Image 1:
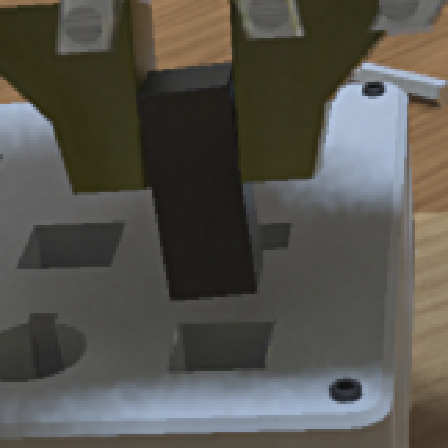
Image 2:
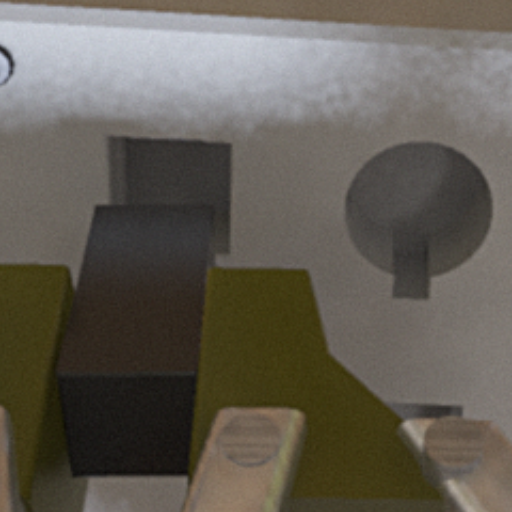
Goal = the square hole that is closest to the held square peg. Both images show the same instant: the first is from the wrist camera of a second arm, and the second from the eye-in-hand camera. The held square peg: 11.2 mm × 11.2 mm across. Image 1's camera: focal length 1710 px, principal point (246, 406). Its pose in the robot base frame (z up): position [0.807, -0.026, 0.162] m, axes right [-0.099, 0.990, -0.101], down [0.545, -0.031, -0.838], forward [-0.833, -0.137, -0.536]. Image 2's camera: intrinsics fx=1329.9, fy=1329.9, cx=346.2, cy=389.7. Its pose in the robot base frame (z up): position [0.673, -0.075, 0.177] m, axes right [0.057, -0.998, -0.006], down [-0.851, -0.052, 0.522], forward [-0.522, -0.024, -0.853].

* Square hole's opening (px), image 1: (221, 344)
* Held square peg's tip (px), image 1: (217, 281)
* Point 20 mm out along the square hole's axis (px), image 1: (203, 206)
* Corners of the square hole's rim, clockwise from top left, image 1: (180, 322), (272, 318), (264, 367), (167, 371)
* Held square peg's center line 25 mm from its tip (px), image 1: (189, 93)
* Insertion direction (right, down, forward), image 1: [0.10, 0.84, 0.54]
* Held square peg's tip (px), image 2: (158, 253)
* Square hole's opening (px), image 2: (169, 198)
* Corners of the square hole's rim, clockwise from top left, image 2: (106, 136), (231, 143), (230, 256), (111, 249)
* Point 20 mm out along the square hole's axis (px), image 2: (143, 287)
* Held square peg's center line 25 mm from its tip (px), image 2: (134, 412)
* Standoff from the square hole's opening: 8.1 mm
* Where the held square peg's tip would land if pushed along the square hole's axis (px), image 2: (168, 219)
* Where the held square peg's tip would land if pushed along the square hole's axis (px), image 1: (224, 335)

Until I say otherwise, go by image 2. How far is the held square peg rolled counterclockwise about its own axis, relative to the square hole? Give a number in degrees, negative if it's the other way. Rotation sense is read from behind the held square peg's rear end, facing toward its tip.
2

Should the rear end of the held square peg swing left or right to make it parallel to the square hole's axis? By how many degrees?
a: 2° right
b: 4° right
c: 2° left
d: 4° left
d

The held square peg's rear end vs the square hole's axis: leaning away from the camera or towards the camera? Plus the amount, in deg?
Away, 5°

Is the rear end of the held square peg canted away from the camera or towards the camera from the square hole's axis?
Away

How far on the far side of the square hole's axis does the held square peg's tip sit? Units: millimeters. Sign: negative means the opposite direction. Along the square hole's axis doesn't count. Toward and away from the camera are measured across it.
2.4

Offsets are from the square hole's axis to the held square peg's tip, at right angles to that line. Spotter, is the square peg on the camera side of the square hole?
No
